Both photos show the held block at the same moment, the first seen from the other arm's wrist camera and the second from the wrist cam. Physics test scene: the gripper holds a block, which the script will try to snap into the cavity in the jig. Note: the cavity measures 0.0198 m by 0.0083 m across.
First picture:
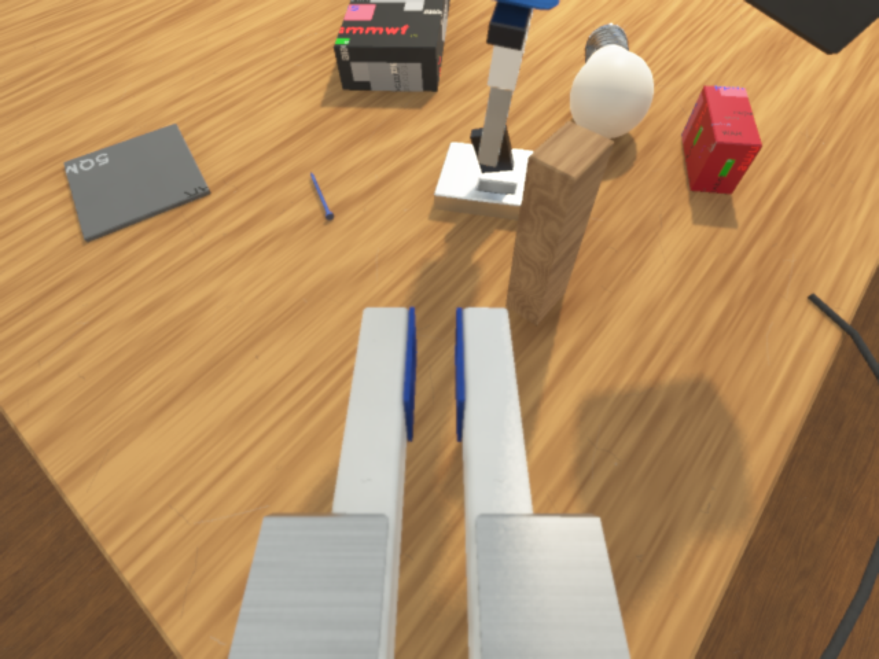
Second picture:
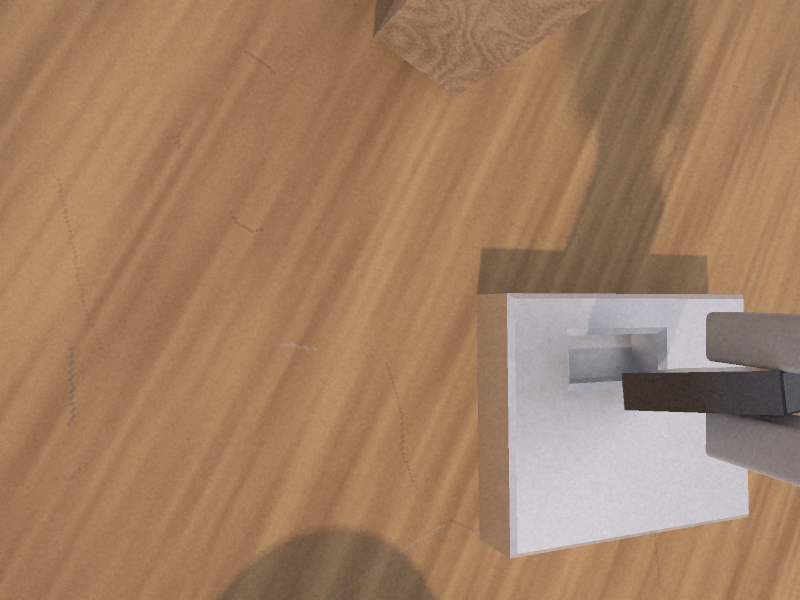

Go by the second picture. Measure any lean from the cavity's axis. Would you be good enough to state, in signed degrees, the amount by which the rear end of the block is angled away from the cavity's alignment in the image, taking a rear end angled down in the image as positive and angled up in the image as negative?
-7°

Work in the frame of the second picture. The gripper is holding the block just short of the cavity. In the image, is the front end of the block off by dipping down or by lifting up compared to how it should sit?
down

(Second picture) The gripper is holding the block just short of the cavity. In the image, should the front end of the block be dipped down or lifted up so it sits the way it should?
up

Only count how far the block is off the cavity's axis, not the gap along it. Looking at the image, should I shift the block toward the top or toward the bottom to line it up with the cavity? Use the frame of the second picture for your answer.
Shift it toward the top of the image.

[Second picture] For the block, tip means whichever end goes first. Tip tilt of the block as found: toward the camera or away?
As found, the tip is tilted 15° toward the camera.

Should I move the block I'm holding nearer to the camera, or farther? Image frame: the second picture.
I should move it nearer.

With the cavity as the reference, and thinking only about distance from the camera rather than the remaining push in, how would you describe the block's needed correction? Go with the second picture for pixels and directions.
Closer to the camera

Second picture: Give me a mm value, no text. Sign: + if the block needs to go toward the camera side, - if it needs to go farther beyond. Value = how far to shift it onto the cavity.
1
